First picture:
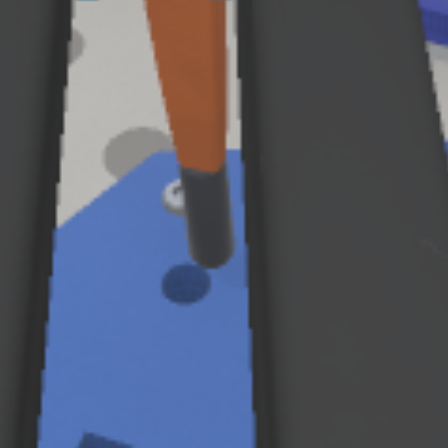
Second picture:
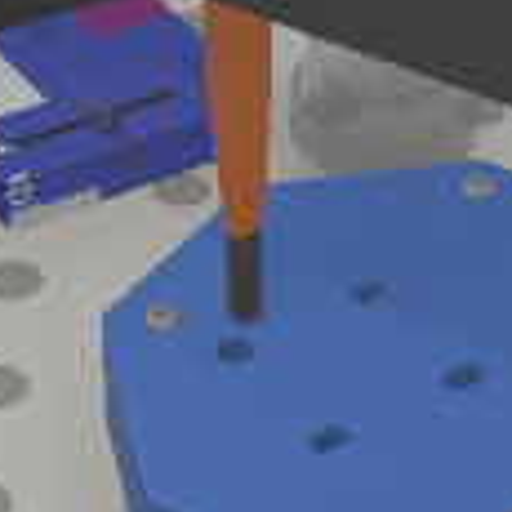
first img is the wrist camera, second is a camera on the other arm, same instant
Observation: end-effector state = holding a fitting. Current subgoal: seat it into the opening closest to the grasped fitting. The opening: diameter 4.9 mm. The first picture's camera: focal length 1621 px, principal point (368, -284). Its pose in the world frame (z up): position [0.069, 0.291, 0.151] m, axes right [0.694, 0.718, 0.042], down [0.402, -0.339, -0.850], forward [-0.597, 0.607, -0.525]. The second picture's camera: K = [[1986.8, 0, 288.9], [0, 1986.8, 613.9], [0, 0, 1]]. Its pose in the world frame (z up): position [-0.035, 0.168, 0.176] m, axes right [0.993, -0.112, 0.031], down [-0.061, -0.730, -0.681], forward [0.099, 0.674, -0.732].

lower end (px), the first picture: (212, 254)
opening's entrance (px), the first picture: (186, 283)
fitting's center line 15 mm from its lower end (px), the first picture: (200, 145)
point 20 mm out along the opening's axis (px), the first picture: (182, 139)
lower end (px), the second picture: (245, 313)
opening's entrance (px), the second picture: (234, 350)
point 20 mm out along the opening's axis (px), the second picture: (236, 214)
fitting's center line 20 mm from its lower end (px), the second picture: (242, 180)
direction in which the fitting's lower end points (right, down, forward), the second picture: [0.00, 0.64, 0.77]
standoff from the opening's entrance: 3.8 mm
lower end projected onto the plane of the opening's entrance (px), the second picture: (245, 338)
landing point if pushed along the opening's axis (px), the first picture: (212, 280)
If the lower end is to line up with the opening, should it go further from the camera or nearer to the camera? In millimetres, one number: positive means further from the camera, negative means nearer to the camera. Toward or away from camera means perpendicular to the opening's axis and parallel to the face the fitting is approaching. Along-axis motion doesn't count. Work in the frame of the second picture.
-2.3
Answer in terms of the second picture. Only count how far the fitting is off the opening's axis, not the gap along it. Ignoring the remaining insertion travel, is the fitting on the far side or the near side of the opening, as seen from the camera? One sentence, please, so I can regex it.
It is on the far side.
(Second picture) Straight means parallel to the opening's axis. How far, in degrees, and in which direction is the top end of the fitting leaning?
2° to the left
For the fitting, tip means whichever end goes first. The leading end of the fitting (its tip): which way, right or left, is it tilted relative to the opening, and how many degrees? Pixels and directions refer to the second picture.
Right, 2°
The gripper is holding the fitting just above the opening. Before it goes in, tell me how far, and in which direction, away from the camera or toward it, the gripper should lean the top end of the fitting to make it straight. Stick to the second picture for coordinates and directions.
3 degrees, away from the camera
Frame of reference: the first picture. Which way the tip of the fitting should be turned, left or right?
It should be turned to the left.
